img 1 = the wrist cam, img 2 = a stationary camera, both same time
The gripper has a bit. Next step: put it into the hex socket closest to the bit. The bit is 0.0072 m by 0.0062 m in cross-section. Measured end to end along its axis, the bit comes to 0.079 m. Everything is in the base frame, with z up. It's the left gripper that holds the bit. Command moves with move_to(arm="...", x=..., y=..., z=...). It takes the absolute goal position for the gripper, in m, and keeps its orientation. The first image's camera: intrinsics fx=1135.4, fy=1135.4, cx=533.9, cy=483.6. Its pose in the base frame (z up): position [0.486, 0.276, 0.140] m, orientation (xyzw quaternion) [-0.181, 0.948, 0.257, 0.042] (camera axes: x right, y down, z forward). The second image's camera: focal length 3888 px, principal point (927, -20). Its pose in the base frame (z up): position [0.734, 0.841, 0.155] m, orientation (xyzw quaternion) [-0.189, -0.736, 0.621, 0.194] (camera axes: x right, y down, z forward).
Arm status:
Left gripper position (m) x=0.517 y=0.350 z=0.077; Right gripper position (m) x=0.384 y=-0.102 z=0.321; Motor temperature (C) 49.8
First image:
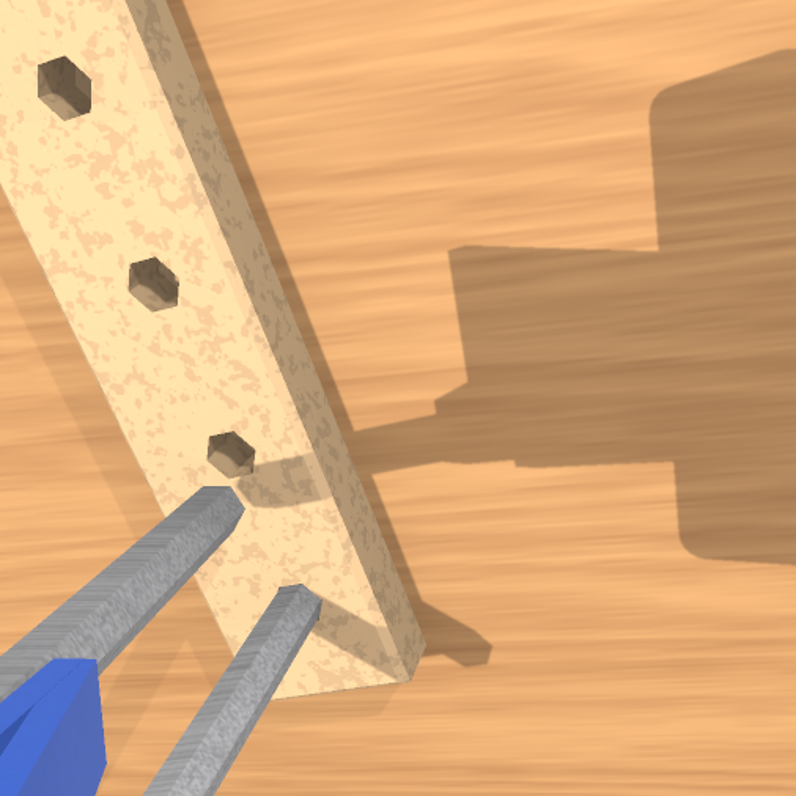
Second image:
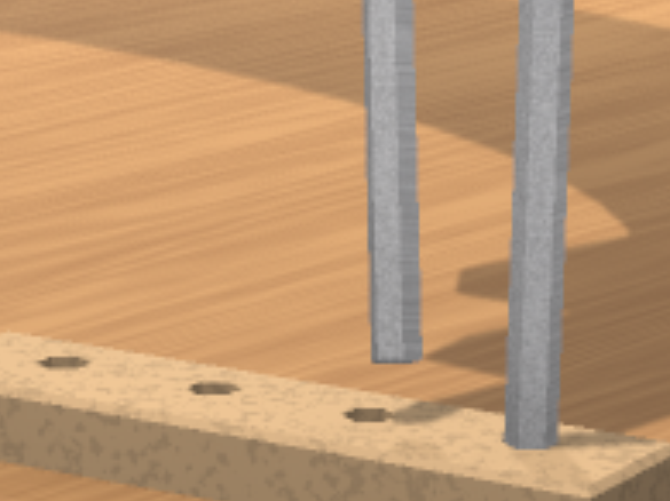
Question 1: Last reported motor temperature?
49.8 C

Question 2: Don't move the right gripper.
move_to(arm="right", x=0.384, y=-0.102, z=0.321)

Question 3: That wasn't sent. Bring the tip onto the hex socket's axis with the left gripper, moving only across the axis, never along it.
move_to(arm="left", x=0.519, y=0.347, z=0.077)
